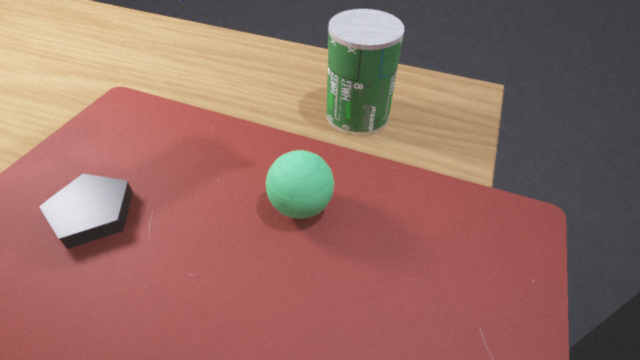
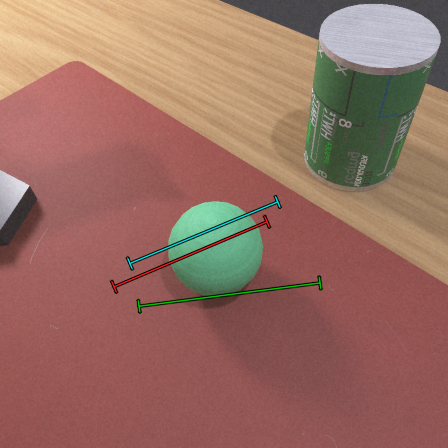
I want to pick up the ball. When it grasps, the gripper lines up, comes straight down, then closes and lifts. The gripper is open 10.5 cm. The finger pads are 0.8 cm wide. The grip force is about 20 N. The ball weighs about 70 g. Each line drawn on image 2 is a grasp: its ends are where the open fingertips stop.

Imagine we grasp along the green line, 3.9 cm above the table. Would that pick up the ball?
No

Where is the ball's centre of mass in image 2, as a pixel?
(215, 248)
